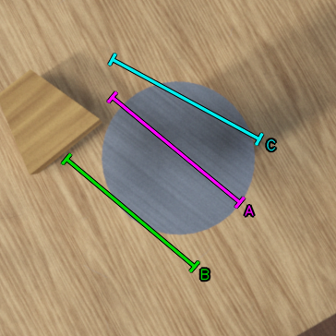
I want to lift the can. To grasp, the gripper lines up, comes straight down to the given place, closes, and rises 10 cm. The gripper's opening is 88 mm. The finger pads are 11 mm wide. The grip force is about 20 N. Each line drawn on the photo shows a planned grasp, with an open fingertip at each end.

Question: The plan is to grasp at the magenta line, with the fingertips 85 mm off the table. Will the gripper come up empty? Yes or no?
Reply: No
